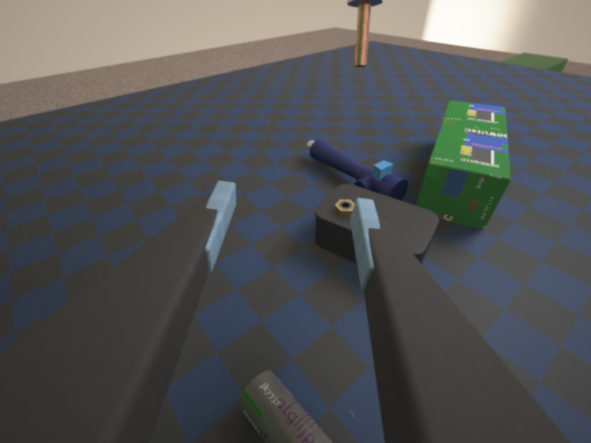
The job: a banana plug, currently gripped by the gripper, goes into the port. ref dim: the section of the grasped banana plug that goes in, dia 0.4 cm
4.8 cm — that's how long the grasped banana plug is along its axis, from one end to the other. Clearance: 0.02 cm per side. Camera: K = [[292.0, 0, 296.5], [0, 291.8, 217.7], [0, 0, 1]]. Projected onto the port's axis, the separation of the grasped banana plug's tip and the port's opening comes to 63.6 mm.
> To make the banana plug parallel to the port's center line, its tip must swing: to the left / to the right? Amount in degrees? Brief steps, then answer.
Tip at x=360, y=67
10 mm back along its center line: x=362, y=32
If it were straight, that would be at x=363, y=33
The difference has a component of 1.2 px to the left
At about 3.15 px/mm, that's 1.2 / 3.15 = 0.4 mm
Its tail end leans asin(0.4 / 10) = 2° that way, so its tip points to the right
Answer: 2° left
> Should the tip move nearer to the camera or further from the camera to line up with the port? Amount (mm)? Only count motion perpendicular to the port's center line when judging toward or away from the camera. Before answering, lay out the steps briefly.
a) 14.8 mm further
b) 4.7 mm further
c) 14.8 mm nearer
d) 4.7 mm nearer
Tip at x=360, y=67, port at x=345, y=205
Gap along the axis ≈ 63.6 mm
Pushed straight in, it lands at x=345, y=211
Its miss has a component of 6.0 px nearer to the camera
Scale that way ≈ 1.27 px/mm
Offset = 6.0 / 1.27 = 4.7 mm
Answer: b
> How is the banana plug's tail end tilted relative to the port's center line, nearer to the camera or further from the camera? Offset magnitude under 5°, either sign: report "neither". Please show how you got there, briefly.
Tip at x=360, y=67
10 mm back along its center line: x=362, y=32
If it were straight, that would be at x=363, y=33
The difference has a component of 1.5 px further from the camera
At about 0.54 px/mm, that's 1.5 / 0.54 = 2.8 mm
Its tail end leans asin(2.8 / 10) = 16° that way, so its tip points nearer to the camera
Answer: further
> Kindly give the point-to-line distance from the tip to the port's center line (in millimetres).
4.8
